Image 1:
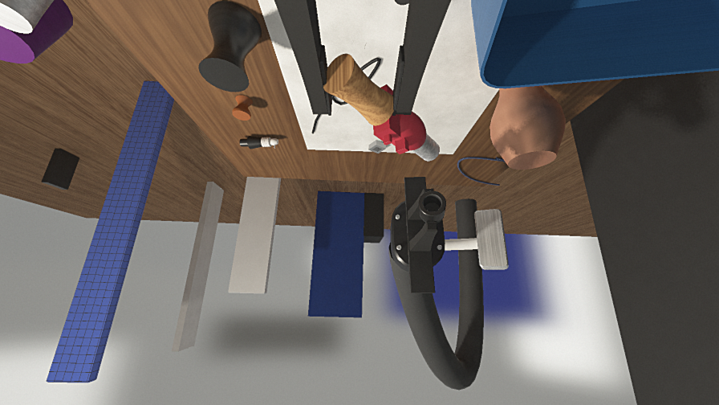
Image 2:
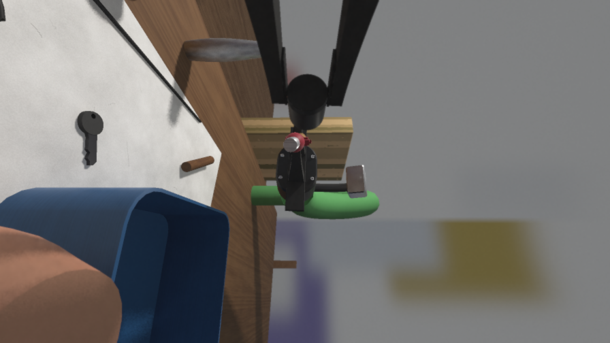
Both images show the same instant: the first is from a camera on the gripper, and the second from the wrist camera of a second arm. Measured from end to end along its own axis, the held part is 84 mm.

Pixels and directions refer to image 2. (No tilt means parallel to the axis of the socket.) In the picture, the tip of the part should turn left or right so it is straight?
right
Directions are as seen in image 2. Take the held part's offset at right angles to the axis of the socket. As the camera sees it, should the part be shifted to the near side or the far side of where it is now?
the near side
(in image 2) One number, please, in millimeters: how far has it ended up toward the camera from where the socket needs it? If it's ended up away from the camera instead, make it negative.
-2 mm
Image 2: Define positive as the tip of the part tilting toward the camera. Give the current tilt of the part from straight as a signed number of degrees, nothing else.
24.2
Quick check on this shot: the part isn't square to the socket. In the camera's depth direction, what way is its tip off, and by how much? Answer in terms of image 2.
Toward the camera, 24.2°
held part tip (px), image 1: (430, 151)
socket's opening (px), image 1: (432, 202)
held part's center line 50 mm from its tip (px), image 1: (386, 114)
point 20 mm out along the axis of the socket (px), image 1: (432, 193)
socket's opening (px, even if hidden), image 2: (306, 114)
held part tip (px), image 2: (290, 145)
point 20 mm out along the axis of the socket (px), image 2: (306, 128)
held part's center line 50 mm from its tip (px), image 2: (296, 141)
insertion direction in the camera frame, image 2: [0.01, -0.23, -0.97]
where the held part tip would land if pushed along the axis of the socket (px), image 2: (285, 112)
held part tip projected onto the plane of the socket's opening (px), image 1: (430, 188)
